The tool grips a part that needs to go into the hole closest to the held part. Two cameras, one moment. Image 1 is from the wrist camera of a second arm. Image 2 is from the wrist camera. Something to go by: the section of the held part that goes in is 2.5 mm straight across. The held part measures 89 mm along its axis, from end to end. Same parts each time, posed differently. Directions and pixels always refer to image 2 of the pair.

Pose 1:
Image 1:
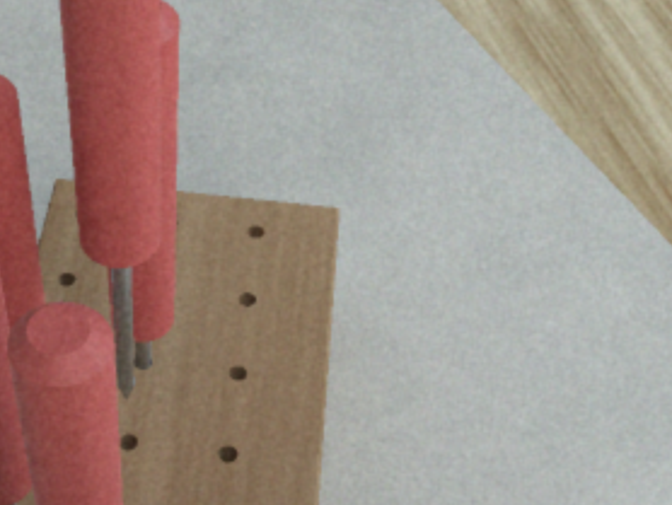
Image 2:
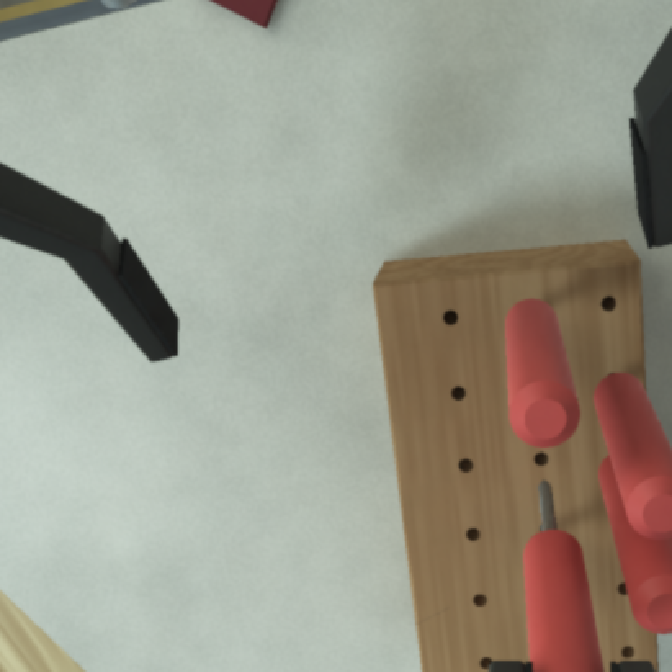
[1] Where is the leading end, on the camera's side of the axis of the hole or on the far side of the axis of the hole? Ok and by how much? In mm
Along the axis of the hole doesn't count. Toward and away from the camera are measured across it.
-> 0.0 mm
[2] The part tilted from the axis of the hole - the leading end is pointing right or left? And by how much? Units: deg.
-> 0.0°
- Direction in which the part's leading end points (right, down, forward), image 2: [0.00, -0.33, 0.94]

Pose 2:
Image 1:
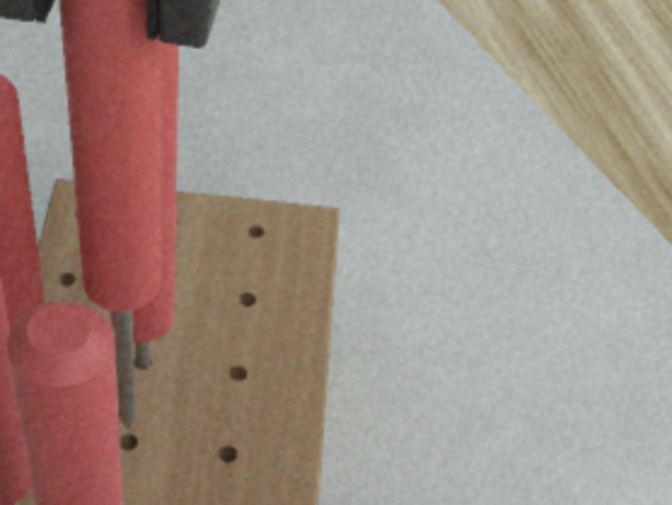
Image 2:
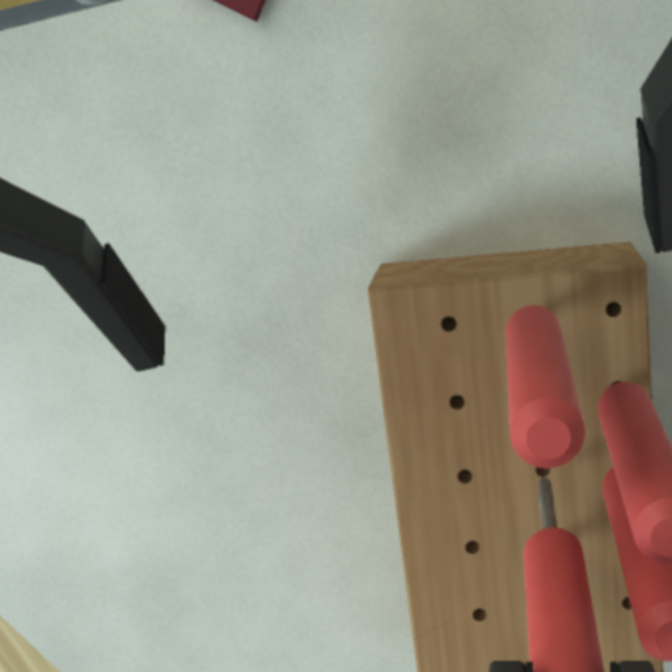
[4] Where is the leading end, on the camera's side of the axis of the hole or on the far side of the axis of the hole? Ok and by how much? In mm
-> 0.0 mm
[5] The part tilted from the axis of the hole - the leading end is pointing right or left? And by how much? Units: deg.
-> 0.0°
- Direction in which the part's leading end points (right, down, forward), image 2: [0.00, -0.34, 0.94]

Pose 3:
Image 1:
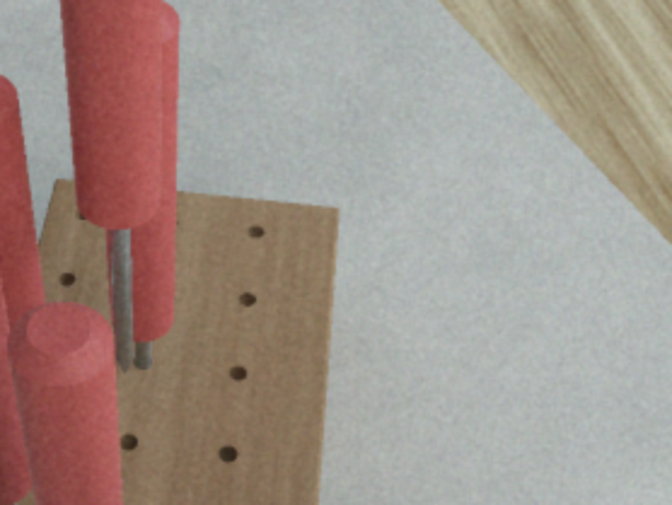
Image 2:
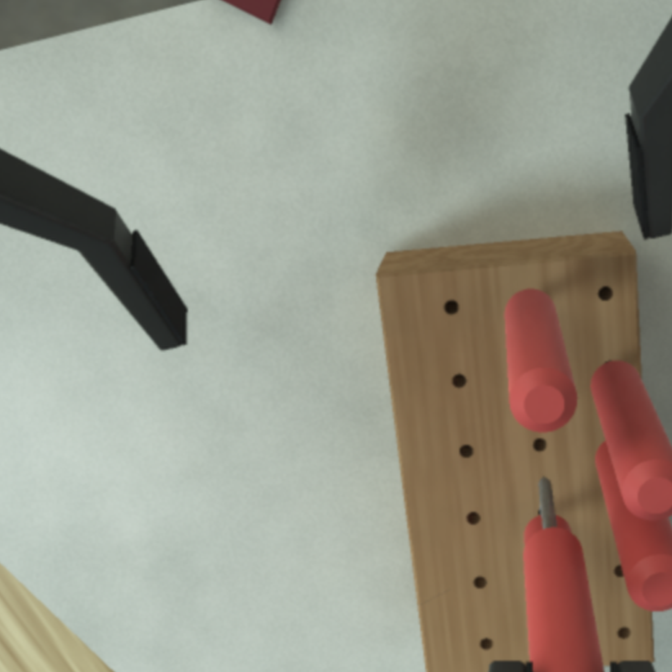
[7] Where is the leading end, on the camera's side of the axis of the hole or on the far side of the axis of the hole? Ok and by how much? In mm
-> Camera's side, 0.2 mm
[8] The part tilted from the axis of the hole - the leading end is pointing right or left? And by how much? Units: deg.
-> Right, 0.1°
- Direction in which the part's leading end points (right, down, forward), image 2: [0.00, -0.34, 0.94]

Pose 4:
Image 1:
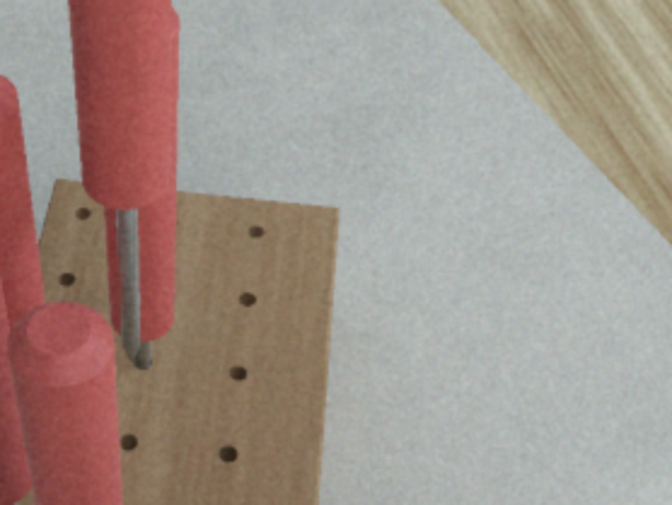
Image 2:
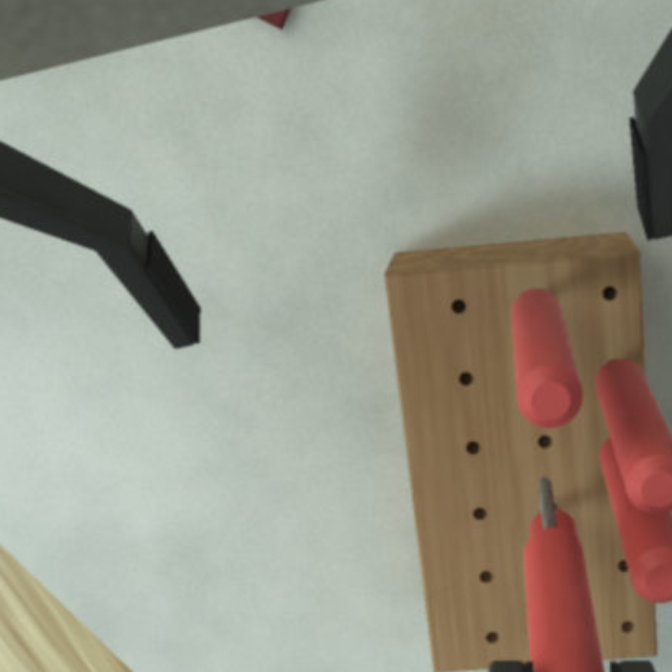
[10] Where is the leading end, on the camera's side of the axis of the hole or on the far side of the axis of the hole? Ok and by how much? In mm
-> Camera's side, 1.2 mm
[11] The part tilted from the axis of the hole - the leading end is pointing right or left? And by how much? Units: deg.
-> 0.0°
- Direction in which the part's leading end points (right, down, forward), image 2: [0.00, -0.34, 0.94]
